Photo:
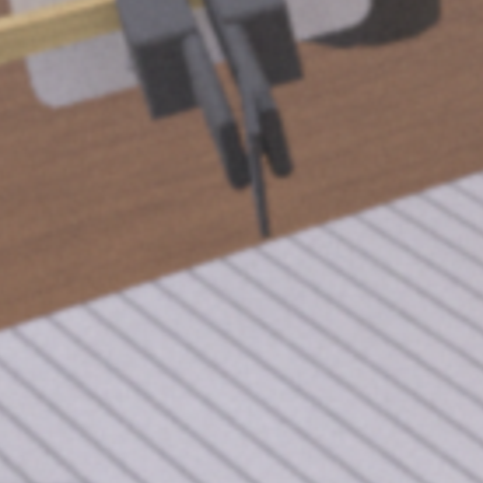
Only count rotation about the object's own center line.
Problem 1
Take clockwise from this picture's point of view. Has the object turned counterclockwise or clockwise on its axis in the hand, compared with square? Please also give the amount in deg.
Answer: 7° clockwise
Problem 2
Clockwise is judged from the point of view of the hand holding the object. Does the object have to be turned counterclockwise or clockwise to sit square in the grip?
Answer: Clockwise
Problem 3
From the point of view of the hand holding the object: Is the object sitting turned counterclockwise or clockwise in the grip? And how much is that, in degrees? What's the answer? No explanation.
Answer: 7° counterclockwise
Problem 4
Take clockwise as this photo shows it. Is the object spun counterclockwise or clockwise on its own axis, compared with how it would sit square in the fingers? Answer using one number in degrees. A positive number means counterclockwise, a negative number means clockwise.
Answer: -7
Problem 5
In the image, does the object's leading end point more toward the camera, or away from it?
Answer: Toward
